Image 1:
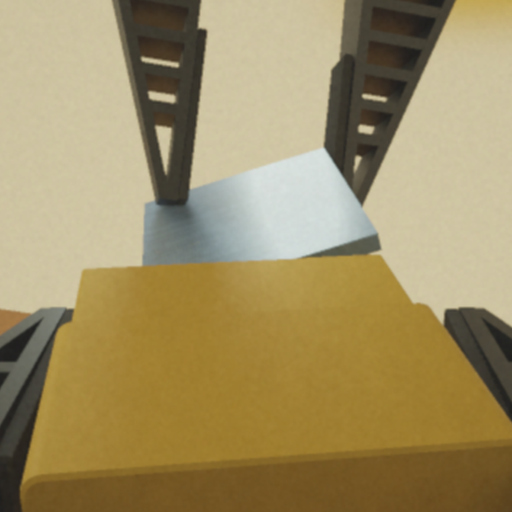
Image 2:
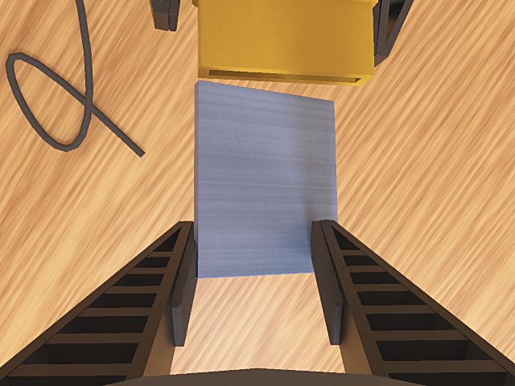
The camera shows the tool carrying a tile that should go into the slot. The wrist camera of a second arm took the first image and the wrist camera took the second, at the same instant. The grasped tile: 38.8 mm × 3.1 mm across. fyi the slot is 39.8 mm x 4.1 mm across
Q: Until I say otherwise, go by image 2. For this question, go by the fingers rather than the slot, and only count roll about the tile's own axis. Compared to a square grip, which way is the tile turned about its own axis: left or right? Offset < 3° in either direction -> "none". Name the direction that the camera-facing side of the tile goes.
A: right
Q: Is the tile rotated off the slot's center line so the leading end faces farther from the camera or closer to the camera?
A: farther
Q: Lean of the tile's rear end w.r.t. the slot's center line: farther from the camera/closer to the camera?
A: closer
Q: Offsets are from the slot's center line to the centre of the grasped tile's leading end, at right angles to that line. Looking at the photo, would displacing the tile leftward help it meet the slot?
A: No
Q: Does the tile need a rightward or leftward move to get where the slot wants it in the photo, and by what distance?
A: Rightward, 4.5 mm
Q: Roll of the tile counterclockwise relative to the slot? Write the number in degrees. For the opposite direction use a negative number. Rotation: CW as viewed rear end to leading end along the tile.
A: -16
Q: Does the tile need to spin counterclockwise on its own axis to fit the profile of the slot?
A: yes
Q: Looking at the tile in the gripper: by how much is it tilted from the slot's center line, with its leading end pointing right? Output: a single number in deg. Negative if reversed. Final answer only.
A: 0
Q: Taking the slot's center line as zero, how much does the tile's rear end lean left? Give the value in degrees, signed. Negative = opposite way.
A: 0
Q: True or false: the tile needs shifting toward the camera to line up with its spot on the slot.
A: False
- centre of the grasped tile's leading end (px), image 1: (262, 278)
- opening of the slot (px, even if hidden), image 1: (235, 289)
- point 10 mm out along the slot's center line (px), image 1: (230, 263)
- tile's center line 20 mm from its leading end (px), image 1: (248, 229)
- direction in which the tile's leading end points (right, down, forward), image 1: [0.12, 0.42, -0.90]
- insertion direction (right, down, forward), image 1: [0.12, 0.40, -0.91]
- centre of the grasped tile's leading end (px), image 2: (268, 92)
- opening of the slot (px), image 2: (286, 76)
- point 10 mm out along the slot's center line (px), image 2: (286, 114)
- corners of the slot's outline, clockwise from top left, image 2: (209, 69), (361, 78), (355, 83), (208, 75)
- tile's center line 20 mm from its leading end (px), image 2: (269, 169)
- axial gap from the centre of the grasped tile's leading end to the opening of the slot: 4.4 mm
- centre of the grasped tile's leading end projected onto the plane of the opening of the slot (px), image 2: (268, 76)
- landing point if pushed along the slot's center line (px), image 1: (265, 290)
